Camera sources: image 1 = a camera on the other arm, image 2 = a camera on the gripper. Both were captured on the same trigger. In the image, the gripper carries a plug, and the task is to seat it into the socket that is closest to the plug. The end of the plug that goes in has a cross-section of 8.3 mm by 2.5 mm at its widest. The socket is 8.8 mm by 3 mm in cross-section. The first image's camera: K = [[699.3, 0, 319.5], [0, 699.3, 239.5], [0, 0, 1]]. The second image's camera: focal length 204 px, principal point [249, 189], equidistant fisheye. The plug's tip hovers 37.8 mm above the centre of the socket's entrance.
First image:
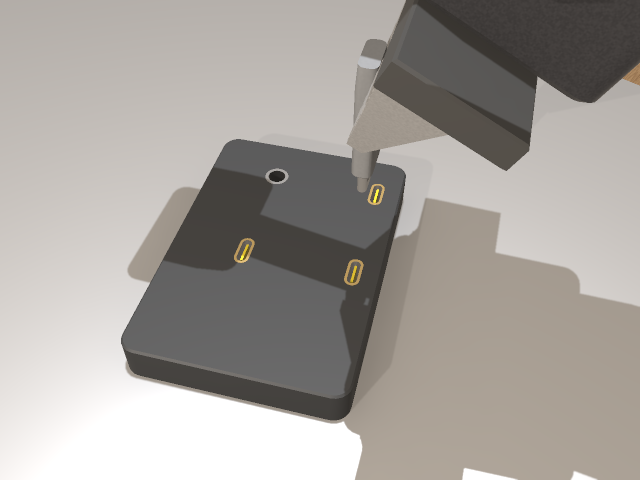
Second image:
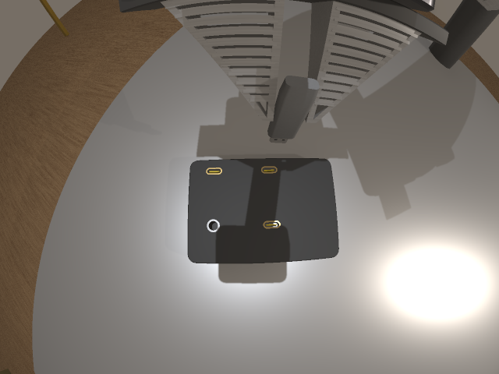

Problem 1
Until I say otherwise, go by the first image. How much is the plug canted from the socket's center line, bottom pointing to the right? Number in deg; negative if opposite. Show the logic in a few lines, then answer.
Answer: Bottom at [364, 181]
30 mm back along its center line: [370, 89]
If it were straight, that would be at [372, 84]
The difference has a component of 1.4 px to the left
At about 4.38 px/mm, that's 1.4 / 4.38 = 0.3 mm
Its rear end leans asin(0.3 / 30) = 1° that way, so its bottom points to the right
So: 1

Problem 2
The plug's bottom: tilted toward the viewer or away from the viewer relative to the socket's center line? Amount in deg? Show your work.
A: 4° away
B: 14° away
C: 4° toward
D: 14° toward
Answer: Bottom at [364, 181]
30 mm back along its center line: [370, 89]
If it were straight, that would be at [372, 84]
The difference has a component of 4.9 px toward the viewer
At about 2.56 px/mm, that's 4.9 / 2.56 = 1.9 mm
Its rear end leans asin(1.9 / 30) = 4° that way, so its bottom points away from the viewer
So: A

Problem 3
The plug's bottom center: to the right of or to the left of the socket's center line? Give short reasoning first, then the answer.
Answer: Bottom at [364, 181], socket at [353, 272]
Gap along the axis ≈ 37.8 mm
Pushed straight in, it lands at [357, 274]
Its miss has a component of 3.5 px to the right
Scale that way ≈ 3.33 px/mm
Offset = 3.5 / 3.33 = 1.1 mm
So: right

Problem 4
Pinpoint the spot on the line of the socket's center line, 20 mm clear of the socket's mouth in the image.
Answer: [357, 226]

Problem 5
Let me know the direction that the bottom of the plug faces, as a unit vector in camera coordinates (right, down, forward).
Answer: [0.01, 0.63, 0.78]

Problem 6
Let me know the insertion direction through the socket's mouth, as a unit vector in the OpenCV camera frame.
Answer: [-0.01, 0.68, 0.73]

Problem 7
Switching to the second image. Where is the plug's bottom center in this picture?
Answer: [278, 140]

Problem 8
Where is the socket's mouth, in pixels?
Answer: [269, 169]

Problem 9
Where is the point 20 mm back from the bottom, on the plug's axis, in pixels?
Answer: [288, 117]

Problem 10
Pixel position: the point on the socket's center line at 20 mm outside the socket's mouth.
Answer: [272, 157]

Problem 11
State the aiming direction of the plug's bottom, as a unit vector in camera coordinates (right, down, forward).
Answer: [-0.06, 0.24, 0.97]

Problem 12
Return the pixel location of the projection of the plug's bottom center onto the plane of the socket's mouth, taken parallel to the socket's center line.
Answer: [270, 168]
